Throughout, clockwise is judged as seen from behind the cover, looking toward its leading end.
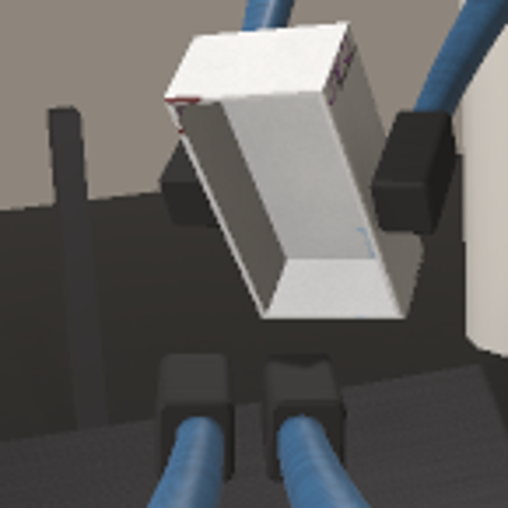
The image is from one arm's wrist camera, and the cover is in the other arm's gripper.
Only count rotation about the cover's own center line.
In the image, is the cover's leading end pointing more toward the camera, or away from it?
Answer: Toward

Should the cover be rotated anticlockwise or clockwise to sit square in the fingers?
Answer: Anticlockwise

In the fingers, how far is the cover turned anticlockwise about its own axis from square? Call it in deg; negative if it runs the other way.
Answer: -4
